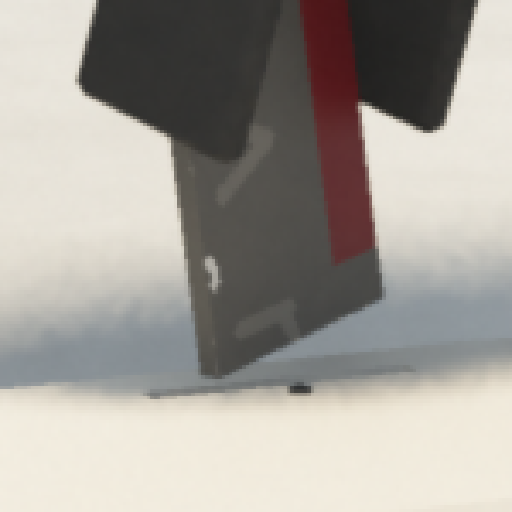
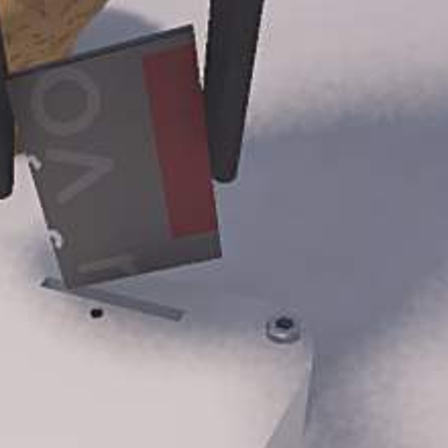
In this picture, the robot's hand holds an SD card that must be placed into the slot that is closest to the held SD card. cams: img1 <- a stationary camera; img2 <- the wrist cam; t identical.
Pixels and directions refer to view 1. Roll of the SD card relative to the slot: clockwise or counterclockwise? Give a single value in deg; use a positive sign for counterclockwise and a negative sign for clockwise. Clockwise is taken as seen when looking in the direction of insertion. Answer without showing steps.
30
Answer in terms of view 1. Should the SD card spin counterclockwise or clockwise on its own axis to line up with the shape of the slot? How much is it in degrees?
clockwise, 30°
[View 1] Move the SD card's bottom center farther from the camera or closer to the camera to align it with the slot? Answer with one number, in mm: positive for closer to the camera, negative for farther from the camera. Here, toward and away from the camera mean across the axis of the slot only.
6
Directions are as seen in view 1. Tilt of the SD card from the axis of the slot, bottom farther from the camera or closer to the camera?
farther
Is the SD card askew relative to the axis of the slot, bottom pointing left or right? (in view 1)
right
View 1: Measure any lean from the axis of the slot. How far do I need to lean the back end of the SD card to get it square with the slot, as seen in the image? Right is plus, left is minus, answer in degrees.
6°
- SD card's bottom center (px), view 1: [295, 337]
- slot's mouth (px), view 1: [280, 381]
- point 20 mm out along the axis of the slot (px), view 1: [277, 150]
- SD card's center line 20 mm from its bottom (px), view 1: [266, 113]
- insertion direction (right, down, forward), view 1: [0.02, 1.00, 0.08]
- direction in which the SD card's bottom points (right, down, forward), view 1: [0.13, 0.98, 0.13]
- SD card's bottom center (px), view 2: [142, 271]
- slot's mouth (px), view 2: [109, 298]
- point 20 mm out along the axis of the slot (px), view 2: [95, 178]
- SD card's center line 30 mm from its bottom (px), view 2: [99, 68]
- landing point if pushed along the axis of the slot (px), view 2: [143, 284]
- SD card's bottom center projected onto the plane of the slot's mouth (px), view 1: [295, 366]
